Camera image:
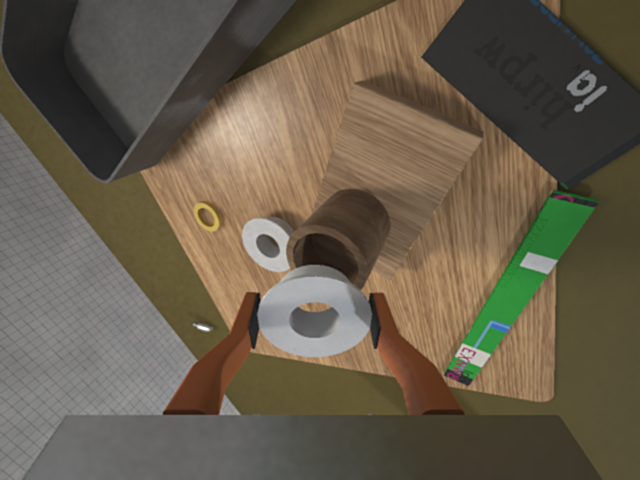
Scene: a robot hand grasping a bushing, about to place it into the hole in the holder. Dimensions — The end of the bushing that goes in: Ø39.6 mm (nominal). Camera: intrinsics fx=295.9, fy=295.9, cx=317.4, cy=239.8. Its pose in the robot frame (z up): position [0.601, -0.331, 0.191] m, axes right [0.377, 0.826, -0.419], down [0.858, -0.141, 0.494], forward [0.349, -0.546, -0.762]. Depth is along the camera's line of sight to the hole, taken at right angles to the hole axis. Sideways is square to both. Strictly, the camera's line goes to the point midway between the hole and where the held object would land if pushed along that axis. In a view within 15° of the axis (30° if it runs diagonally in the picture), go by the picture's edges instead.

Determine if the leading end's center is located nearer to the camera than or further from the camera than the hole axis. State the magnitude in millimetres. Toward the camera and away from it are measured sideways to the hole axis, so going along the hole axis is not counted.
further, 3.7 mm

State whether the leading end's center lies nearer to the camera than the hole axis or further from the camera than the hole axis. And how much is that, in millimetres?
further, 3.7 mm

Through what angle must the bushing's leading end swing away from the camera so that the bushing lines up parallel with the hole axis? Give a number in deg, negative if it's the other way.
-12

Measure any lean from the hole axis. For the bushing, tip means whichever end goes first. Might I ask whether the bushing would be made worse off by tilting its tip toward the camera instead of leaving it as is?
No

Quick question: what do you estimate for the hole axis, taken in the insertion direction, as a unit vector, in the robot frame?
[0.00, 0.00, -1.00]

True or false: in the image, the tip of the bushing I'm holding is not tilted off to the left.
False

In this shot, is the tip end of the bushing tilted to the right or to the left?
It's tilted to the left.
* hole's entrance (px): (324, 264)

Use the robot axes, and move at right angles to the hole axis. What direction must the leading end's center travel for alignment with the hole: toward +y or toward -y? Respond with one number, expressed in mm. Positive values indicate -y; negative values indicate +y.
+0.5
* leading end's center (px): (314, 295)
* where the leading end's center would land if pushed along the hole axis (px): (329, 274)
